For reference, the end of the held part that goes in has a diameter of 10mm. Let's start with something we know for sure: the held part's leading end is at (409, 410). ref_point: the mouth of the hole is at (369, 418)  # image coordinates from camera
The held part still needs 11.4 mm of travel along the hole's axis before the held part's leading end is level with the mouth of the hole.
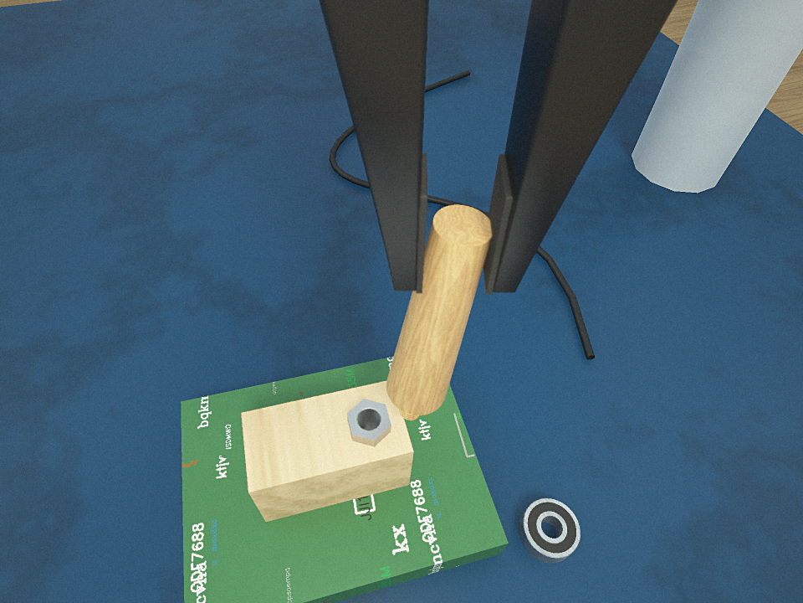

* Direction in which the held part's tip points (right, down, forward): [-0.11, 0.62, 0.78]
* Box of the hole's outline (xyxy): [357, 408, 380, 429]
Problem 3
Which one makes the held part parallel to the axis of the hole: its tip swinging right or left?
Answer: Right
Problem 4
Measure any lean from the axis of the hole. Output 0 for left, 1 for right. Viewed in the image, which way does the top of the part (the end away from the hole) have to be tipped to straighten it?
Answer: 0
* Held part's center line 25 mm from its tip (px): (418, 381)
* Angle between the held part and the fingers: 7°
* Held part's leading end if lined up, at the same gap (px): (368, 407)
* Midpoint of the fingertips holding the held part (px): (452, 272)
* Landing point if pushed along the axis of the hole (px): (408, 421)
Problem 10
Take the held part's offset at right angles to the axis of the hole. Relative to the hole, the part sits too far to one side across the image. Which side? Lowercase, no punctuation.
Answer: right
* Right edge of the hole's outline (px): (380, 419)
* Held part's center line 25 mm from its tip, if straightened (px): (412, 382)
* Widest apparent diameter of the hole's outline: 23 px
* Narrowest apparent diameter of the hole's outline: 21 px
